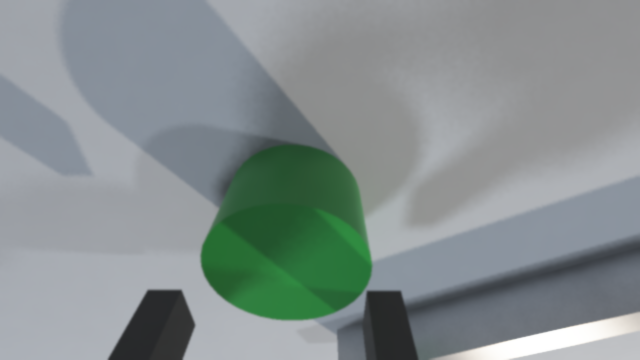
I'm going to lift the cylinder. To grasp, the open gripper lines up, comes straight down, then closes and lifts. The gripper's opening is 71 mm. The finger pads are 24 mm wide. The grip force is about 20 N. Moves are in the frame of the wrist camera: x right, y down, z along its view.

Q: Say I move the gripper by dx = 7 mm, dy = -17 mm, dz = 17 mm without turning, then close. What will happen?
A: It's held firmly, and lifts cleanly.

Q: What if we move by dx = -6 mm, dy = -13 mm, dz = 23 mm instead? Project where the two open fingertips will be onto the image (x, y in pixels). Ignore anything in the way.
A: (198, 259) and (345, 260)
